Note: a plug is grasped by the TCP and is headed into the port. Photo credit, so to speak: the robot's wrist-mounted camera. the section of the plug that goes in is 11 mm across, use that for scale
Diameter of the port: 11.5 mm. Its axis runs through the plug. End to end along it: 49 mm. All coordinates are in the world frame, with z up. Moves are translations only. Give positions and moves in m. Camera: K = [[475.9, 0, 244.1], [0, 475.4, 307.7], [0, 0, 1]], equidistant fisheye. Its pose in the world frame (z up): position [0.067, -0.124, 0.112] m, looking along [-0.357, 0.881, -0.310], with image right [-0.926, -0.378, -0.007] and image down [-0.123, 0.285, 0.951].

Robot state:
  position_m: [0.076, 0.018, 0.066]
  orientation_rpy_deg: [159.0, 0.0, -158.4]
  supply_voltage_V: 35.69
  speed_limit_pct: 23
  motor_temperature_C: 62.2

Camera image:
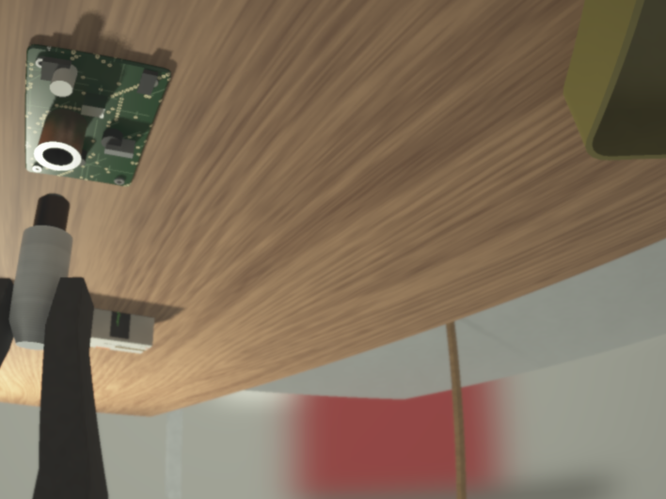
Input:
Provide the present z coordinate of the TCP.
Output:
0.066 m
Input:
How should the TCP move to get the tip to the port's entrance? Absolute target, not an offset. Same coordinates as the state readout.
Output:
[0.078, 0.017, 0.050]
